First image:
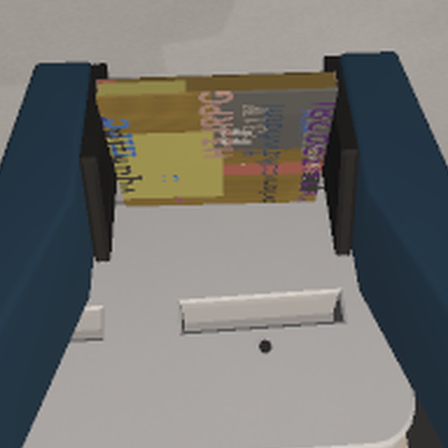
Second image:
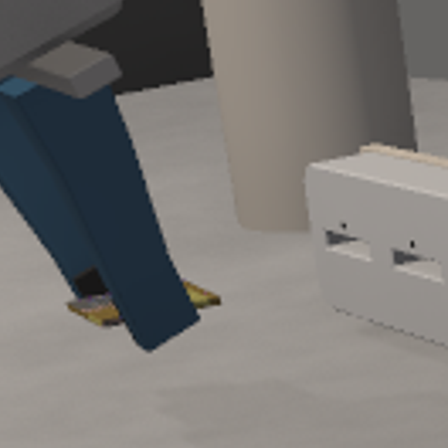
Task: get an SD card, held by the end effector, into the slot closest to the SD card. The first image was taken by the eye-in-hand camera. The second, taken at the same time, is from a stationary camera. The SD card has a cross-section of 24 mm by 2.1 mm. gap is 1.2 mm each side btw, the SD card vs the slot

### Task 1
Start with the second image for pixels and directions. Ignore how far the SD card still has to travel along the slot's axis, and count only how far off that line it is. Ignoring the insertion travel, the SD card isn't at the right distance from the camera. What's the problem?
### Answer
It's too close to the camera.
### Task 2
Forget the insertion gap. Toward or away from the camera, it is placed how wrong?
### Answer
Too much toward the camera
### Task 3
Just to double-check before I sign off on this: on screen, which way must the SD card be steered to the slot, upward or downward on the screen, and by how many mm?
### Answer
Upward, 3.7 mm
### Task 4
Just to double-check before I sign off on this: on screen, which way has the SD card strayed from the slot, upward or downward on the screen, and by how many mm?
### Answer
Downward, 3.7 mm
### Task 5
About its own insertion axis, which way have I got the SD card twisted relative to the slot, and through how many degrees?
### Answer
Clockwise, through 3 degrees.
